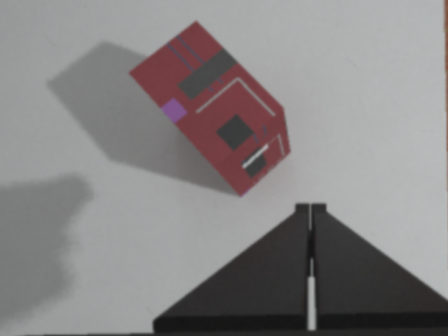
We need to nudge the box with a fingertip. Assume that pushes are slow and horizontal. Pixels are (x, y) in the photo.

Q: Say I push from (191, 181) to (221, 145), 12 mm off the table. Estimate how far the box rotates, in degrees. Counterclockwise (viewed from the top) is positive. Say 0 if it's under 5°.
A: 0
